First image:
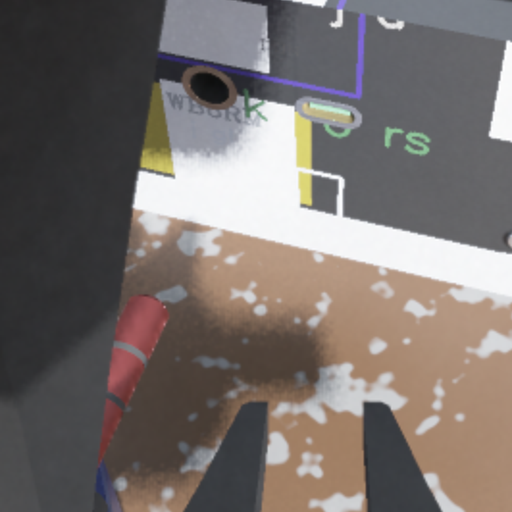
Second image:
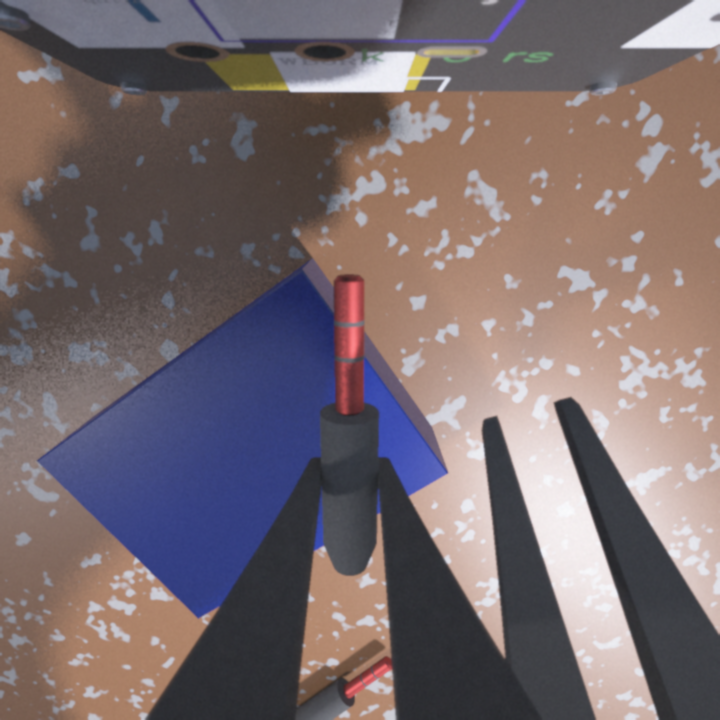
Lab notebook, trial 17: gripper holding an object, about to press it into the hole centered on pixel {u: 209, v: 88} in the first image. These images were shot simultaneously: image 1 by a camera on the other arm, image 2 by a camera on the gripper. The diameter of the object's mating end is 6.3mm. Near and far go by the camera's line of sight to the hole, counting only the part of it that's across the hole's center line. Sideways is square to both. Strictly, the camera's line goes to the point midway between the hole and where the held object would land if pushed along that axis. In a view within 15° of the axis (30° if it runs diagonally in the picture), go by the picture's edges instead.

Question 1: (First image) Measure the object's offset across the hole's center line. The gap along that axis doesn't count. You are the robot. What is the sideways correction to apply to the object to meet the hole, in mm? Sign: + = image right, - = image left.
-6.9 mm

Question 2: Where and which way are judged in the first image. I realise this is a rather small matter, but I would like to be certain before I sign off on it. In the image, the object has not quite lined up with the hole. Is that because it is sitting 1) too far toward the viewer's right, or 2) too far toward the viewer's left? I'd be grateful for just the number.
1

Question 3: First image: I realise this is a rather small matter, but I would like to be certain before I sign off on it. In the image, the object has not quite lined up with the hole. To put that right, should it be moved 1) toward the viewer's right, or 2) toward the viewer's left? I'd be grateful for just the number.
2

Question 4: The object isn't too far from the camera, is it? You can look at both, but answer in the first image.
Yes, it is.

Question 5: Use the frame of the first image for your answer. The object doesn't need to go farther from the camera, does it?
No, it doesn't.

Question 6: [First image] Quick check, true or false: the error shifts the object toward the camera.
False
